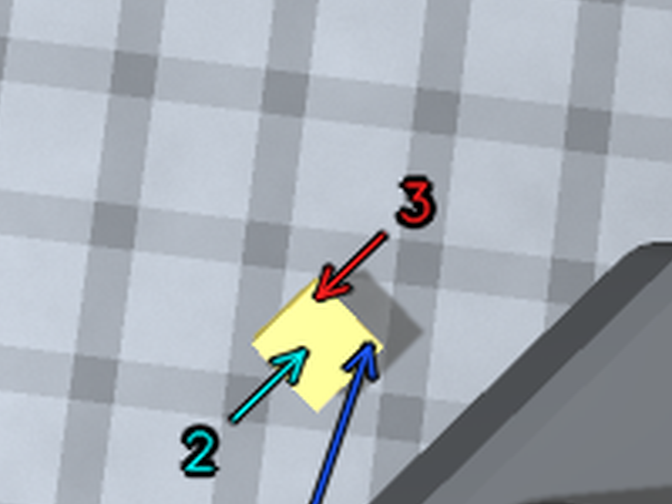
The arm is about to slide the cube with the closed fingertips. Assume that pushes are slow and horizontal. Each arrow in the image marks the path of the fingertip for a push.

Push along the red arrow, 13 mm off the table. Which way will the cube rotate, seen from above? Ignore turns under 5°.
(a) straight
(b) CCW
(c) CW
b
